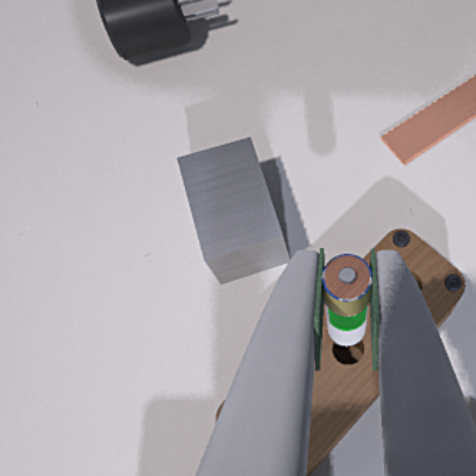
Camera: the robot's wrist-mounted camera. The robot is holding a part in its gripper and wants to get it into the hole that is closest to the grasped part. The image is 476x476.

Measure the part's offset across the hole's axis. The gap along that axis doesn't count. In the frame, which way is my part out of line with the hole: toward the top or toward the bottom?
bottom
